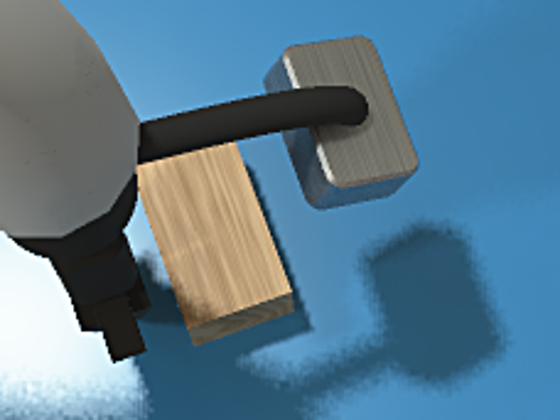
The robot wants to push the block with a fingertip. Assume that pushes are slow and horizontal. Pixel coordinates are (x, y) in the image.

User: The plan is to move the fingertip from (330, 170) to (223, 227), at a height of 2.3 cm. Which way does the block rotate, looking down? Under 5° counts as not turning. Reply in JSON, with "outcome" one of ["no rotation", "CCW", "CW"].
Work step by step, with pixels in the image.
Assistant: In the image, it goes mostly left.
The center of mass is at (212, 239). Projected to the push's height, it's at (210, 233).
The push's line passes through the center of mass.
Pushing left, through the center of mass, slides it with almost no turn.
Answer: {"outcome": "no rotation"}
